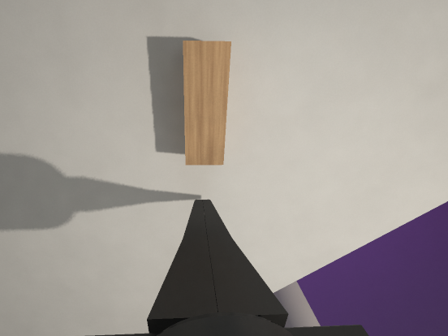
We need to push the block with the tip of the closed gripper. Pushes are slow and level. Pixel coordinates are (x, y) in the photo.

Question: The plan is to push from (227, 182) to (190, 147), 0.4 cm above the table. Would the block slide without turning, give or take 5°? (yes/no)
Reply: no
